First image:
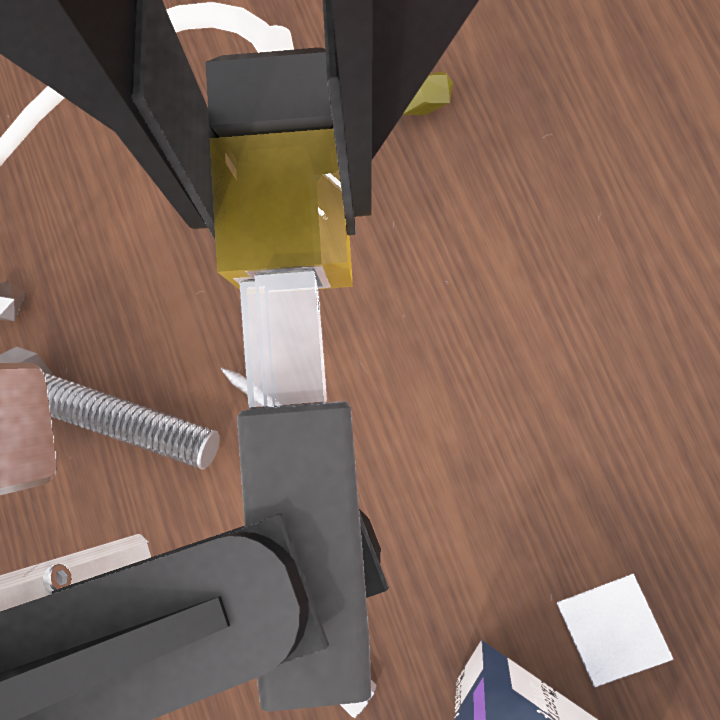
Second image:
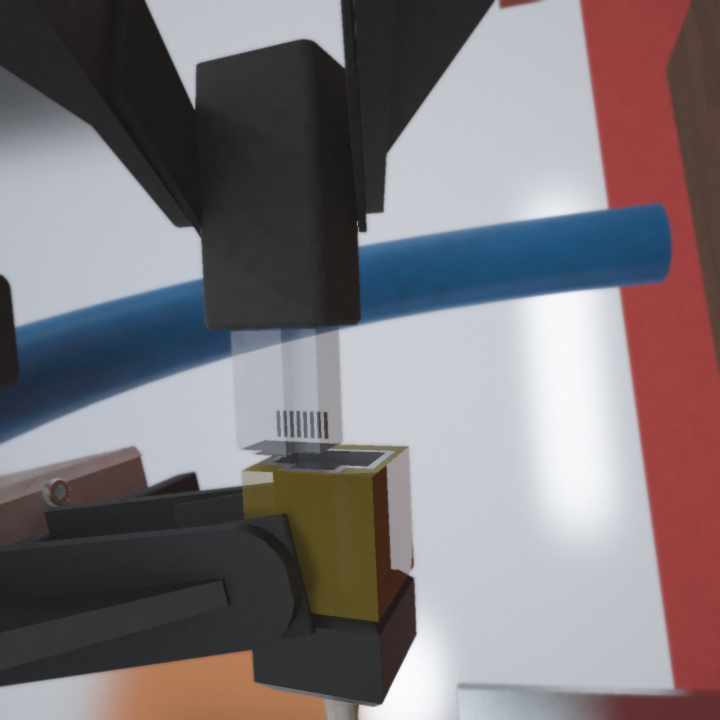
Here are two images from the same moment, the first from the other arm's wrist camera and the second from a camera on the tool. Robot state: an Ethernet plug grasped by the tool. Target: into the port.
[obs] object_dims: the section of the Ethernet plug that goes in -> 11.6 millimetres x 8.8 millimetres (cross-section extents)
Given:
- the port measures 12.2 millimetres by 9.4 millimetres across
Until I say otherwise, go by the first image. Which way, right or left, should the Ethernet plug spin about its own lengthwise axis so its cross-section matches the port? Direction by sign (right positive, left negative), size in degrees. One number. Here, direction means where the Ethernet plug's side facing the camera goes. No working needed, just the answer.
-3.1
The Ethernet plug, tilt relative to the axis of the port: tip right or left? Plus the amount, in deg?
Left, 0.7°
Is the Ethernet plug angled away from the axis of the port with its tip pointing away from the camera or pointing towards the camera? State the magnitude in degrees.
Towards, 0.3°
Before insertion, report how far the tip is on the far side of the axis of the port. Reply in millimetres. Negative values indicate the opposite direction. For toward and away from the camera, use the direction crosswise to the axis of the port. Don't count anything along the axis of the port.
-5.5
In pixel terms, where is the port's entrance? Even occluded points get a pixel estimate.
x=291, y=280
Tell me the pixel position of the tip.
x=288, y=280
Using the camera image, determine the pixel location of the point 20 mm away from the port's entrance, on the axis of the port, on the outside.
x=301, y=435
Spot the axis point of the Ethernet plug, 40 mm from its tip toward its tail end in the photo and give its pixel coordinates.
x=314, y=619
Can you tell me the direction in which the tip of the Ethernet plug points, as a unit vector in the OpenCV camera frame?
[-0.08, -1.00, 0.06]
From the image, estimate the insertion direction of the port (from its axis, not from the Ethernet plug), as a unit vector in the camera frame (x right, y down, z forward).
[-0.07, -1.00, 0.06]
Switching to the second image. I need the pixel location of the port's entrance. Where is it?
x=330, y=457
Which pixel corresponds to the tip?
x=290, y=446
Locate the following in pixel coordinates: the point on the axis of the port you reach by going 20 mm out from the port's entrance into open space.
x=321, y=293
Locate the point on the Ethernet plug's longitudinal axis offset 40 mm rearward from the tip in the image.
x=276, y=122
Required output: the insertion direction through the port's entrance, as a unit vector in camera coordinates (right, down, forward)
[0.05, 1.00, 0.07]
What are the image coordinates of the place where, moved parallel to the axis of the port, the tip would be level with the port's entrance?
x=290, y=455
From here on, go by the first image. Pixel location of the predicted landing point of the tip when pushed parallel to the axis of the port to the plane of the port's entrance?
x=288, y=271
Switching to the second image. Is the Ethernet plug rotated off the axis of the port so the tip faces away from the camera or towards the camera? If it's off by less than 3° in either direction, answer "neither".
neither
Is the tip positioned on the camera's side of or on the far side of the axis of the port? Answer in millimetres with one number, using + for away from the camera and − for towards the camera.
2.6
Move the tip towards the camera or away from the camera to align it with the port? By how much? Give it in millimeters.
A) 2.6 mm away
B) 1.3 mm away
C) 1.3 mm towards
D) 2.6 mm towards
D
